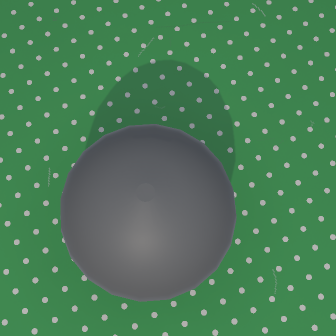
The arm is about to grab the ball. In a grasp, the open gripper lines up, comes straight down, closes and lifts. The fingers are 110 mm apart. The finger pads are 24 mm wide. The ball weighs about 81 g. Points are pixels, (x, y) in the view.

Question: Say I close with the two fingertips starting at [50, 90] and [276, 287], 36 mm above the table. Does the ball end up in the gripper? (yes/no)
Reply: yes
